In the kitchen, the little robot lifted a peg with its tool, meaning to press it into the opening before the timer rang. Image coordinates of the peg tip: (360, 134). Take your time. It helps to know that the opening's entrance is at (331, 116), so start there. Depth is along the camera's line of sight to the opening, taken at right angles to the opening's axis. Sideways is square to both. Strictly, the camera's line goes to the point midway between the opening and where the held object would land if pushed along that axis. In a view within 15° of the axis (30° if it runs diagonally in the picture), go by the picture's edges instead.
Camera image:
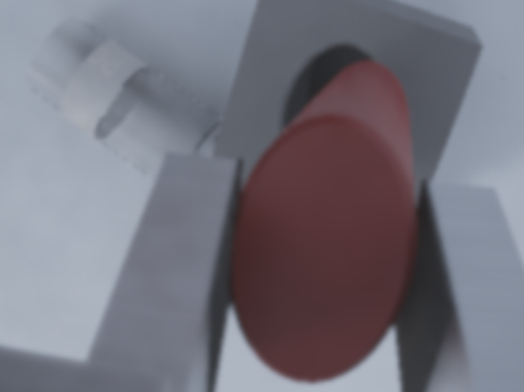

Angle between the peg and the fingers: 18°
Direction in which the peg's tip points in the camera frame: [0.14, -0.14, 0.98]
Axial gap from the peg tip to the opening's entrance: 6.0 mm
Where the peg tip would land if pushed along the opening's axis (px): (362, 128)
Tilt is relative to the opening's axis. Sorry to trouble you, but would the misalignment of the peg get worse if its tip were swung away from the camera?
Yes
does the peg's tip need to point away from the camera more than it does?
no
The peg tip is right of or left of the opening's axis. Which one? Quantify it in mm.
8.5 mm right
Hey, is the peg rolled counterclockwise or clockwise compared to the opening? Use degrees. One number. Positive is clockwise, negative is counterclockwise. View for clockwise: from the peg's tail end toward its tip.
-10
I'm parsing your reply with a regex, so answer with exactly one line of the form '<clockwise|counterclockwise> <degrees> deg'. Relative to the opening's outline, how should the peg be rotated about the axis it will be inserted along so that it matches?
clockwise 10 deg
